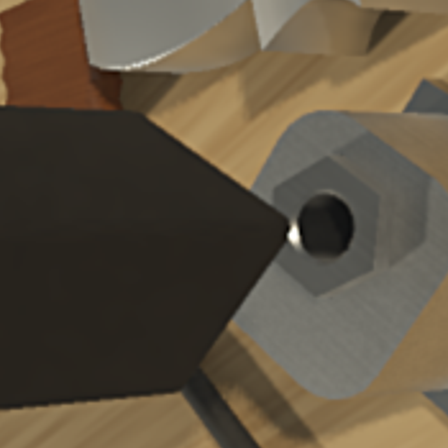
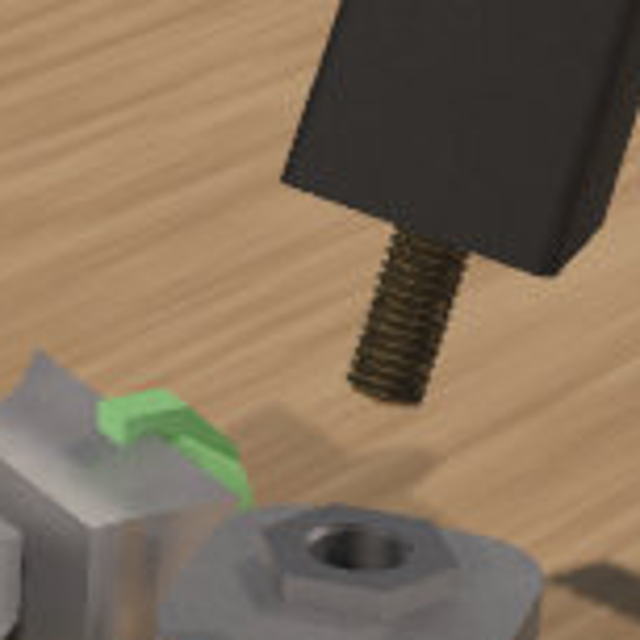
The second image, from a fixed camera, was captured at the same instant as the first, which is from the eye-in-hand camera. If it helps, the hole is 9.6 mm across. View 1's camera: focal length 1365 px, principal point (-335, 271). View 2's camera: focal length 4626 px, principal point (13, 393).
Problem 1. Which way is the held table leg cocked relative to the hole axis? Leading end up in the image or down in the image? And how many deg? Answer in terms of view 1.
0°

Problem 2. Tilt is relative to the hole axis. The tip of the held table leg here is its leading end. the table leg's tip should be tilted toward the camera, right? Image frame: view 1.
yes

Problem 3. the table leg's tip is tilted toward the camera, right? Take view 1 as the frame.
no

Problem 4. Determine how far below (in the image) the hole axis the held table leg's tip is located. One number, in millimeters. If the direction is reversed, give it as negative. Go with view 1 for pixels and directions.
+2.8
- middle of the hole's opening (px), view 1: (321, 227)
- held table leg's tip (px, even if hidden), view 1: (231, 249)
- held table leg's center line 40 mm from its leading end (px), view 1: (56, 253)
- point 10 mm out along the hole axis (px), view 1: (270, 227)
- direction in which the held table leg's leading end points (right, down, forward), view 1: [0.78, -0.02, 0.63]
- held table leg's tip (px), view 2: (383, 392)
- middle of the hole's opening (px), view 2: (359, 546)
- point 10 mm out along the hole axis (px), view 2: (366, 453)
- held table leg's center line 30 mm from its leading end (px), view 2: (477, 100)
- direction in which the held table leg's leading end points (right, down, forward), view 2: [-0.27, 0.91, 0.32]
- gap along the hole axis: 17.6 mm
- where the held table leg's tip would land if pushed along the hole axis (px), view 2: (370, 559)
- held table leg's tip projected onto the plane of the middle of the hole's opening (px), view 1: (322, 247)
